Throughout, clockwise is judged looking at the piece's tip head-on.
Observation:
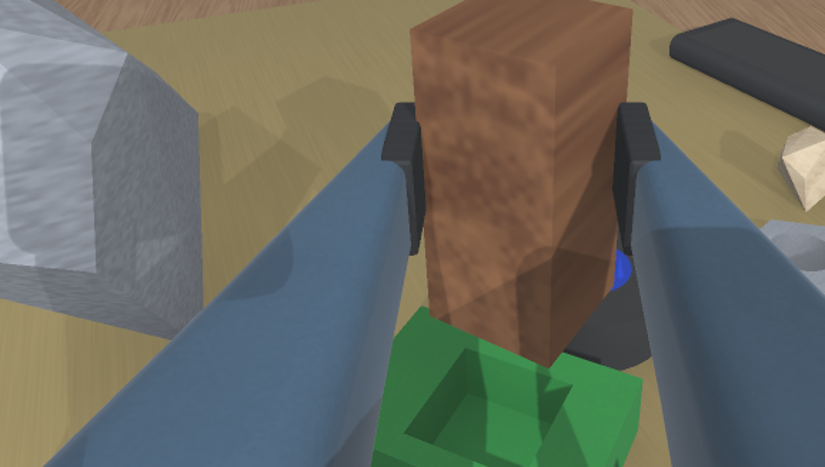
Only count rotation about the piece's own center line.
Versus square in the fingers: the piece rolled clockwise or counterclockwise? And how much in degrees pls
31° counterclockwise
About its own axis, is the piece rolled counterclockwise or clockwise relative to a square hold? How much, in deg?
31° counterclockwise
